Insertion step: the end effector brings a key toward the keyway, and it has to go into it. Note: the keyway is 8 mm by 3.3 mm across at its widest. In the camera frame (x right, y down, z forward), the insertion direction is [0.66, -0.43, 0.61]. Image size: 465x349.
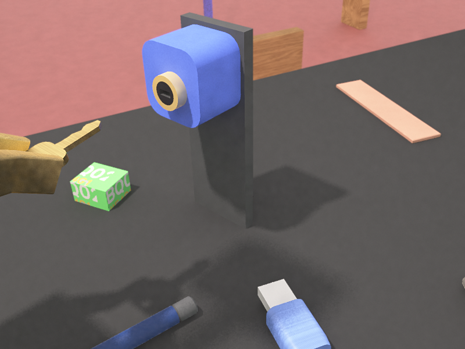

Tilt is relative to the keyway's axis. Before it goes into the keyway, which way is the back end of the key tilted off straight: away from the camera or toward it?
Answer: The back end is tilted 4.4° away from the camera.

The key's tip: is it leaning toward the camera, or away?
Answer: toward

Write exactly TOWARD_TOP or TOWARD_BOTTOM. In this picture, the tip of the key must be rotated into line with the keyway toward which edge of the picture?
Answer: TOWARD_BOTTOM

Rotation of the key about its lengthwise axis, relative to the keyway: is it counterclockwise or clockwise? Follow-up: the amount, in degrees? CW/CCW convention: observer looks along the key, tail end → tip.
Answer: Hard to tell from this view: somewhere between 14.0 deg clockwise and 15.0 deg counterclockwise. A closer look or another angle would help.
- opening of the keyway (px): [164, 93]
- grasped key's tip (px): [99, 123]
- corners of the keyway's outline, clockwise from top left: [159, 88], [169, 92], [170, 98], [160, 94]
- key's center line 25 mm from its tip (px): [56, 150]
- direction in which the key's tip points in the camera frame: [0.65, -0.55, 0.52]
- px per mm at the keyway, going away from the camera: 1.1
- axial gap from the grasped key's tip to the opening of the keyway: 41.8 mm
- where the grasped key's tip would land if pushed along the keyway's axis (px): [164, 93]
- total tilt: 8.6 deg
